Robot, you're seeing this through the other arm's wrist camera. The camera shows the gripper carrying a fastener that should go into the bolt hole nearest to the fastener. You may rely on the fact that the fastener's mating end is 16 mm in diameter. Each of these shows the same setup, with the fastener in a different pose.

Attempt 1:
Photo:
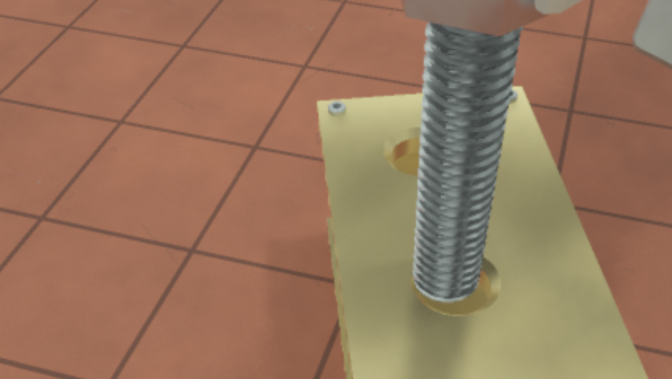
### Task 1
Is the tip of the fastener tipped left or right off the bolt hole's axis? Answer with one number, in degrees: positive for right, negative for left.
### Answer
0.6
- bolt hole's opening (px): [455, 280]

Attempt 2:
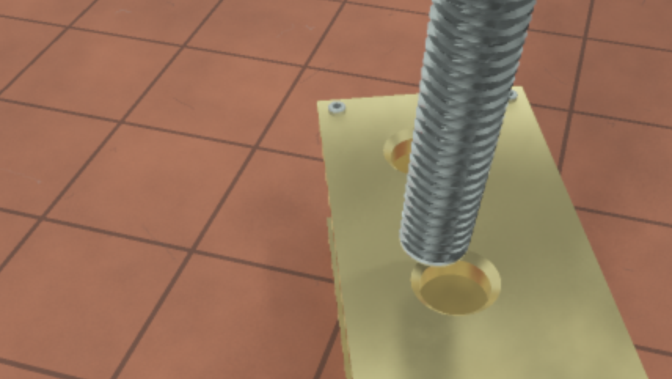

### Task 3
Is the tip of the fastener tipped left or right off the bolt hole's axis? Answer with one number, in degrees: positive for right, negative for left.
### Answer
-4.2
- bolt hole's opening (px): [455, 280]

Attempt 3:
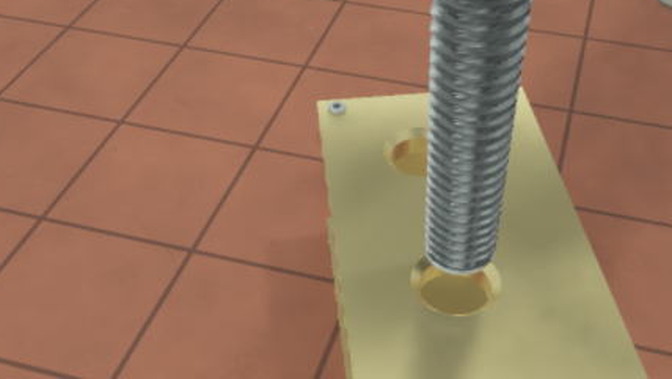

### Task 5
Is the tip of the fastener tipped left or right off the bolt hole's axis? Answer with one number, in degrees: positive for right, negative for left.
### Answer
2.3

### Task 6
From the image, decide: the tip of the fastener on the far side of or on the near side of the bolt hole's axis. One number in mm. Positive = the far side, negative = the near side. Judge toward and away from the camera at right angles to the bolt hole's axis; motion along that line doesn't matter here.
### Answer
0.1
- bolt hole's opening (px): [455, 280]

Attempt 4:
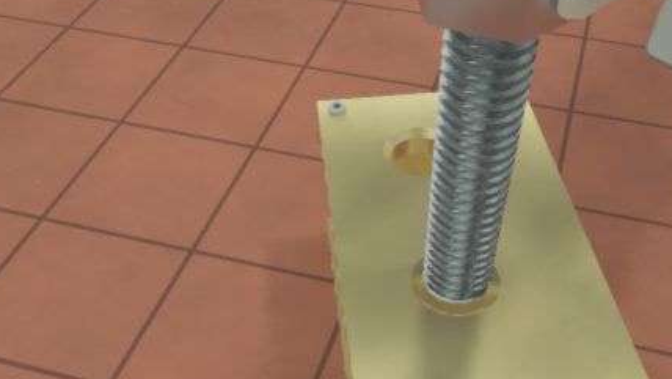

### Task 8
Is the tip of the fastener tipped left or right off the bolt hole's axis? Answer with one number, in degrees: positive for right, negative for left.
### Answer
0.0

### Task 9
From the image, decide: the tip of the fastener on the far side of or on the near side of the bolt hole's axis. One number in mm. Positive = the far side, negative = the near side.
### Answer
0.0
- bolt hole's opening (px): [455, 280]
